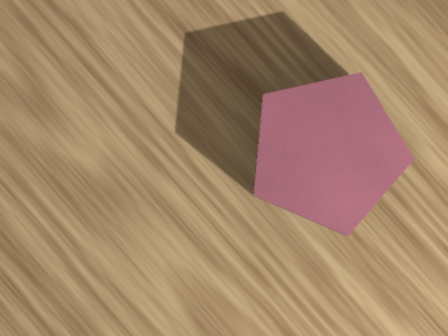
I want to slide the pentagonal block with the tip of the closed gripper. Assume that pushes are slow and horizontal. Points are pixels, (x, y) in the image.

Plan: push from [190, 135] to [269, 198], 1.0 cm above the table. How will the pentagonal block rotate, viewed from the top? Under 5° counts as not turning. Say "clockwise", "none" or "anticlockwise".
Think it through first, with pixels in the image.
In the image, it goes mostly right.
The center of mass is at [325, 152].
The push's line passes below the center of mass.
Pushing right, below the center of mass, turns it counterclockwise.
Answer: anticlockwise
